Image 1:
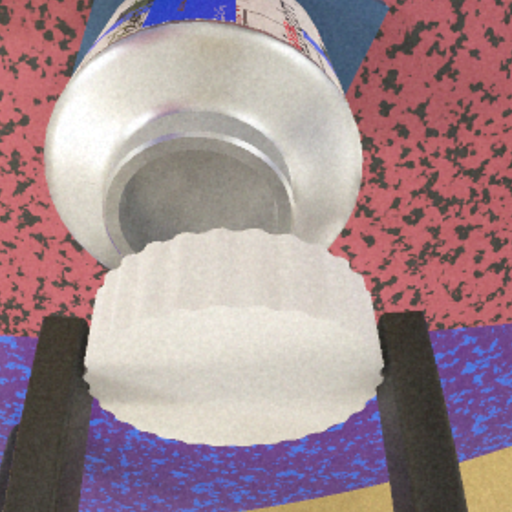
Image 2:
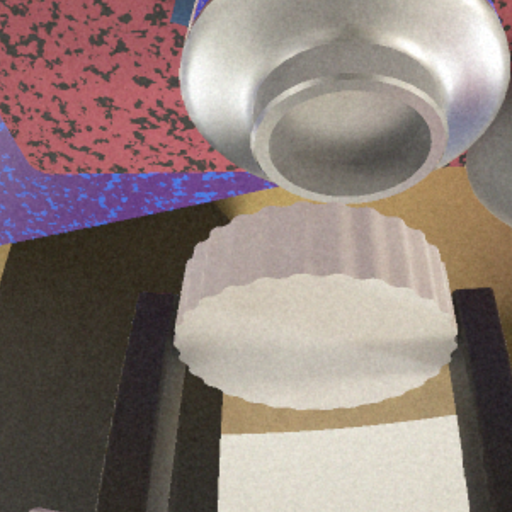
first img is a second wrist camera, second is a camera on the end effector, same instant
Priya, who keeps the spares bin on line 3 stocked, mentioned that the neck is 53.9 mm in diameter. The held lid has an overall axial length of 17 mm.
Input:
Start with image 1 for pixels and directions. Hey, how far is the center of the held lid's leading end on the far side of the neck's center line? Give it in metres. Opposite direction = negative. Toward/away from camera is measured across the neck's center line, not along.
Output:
-0.003
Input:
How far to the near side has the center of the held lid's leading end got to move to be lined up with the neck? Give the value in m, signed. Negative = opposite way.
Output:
-0.003
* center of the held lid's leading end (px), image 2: [315, 292]
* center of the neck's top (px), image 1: [197, 220]
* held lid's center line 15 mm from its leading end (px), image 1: [233, 382]
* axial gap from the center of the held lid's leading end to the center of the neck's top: 0.041 m
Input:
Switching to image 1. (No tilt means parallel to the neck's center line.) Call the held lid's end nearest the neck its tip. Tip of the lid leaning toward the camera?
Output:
Yes
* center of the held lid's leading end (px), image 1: [233, 322]
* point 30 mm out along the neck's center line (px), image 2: [356, 246]
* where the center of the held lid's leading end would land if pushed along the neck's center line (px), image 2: [314, 154]
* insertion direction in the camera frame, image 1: [-0.01, -0.51, 0.86]
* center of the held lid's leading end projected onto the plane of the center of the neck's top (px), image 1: [233, 214]
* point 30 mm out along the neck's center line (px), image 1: [191, 295]
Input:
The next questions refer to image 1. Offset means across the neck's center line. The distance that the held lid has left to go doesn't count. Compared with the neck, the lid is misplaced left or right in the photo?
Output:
Right
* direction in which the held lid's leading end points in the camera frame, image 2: [-0.01, -0.65, 0.76]
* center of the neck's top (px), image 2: [350, 149]
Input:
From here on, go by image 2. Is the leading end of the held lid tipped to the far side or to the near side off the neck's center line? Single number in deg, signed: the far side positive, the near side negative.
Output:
+10
